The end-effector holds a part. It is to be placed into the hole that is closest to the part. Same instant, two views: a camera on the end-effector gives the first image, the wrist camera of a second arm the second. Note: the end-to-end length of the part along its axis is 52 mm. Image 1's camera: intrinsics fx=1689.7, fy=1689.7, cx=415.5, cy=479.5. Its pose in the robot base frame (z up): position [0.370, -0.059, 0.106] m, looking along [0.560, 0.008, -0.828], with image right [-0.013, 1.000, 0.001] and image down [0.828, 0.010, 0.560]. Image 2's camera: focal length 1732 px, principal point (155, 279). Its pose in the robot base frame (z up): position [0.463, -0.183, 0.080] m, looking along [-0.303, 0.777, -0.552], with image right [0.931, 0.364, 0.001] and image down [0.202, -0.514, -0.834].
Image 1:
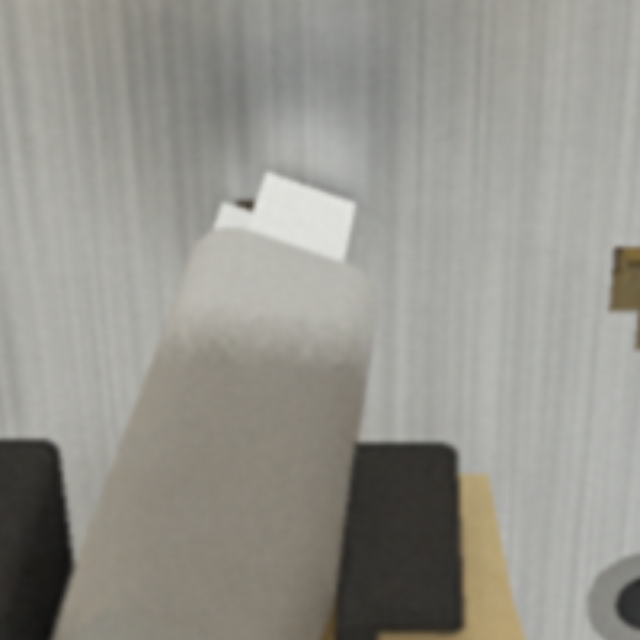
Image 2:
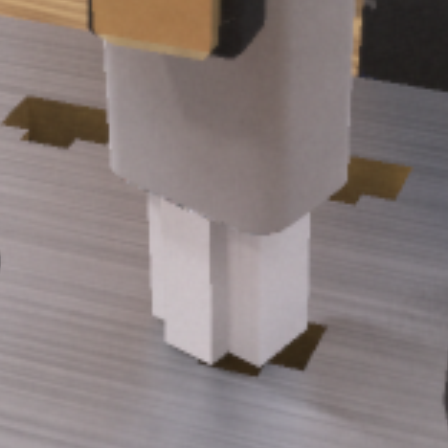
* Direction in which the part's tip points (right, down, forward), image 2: [0.03, 0.81, 0.59]
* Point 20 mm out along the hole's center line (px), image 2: (256, 126)
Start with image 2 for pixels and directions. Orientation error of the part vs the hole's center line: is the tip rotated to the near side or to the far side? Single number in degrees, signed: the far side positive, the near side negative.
3
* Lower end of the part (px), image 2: (229, 323)
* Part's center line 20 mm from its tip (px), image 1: (249, 396)
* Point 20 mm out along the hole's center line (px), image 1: (266, 421)
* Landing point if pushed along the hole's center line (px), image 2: (229, 328)
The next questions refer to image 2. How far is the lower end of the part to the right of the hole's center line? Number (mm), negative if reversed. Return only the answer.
-1.7
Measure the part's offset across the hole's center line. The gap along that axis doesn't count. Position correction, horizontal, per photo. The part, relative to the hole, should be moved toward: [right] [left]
Right
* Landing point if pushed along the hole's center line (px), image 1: (287, 253)
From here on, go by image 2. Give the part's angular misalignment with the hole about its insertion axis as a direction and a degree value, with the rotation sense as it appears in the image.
clockwise 19 deg
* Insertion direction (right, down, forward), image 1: [0.00, -0.56, 0.83]
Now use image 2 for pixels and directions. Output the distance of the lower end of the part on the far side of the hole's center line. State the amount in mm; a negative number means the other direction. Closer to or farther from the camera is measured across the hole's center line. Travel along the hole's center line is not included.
0.7
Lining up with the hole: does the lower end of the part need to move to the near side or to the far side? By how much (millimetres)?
0.7 mm to the near side
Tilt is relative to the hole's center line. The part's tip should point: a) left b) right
a
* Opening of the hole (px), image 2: (248, 333)
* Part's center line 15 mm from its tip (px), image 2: (227, 176)
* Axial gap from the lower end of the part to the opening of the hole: 0.5 mm
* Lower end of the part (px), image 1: (286, 256)
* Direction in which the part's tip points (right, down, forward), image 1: [0.05, -0.55, 0.84]
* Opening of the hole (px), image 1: (286, 276)
